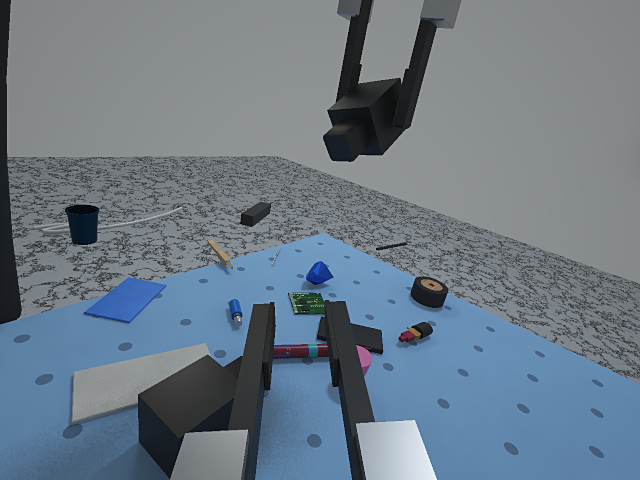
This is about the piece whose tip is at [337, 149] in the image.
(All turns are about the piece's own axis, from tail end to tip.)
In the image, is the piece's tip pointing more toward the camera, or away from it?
toward

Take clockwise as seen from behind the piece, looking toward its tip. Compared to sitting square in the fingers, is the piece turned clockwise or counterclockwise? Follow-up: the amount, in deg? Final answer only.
15° clockwise
